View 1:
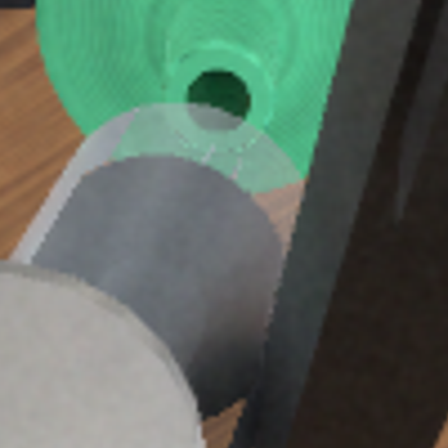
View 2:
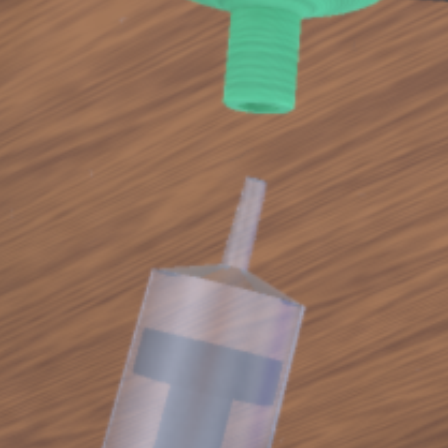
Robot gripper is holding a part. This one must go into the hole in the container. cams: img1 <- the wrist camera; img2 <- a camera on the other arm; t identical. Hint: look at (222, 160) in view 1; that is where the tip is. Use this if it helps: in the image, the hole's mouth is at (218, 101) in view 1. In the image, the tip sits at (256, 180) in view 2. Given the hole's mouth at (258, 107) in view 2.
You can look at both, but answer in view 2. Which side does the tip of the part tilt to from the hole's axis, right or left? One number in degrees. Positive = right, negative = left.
10
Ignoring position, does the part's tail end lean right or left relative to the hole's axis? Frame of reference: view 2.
Left
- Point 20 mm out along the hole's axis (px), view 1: (213, 198)
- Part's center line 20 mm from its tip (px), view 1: (175, 258)
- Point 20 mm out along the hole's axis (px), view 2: (246, 247)
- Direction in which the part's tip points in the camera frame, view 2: [0.23, -0.94, 0.23]
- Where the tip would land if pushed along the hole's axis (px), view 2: (262, 109)
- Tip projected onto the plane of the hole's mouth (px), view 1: (225, 112)
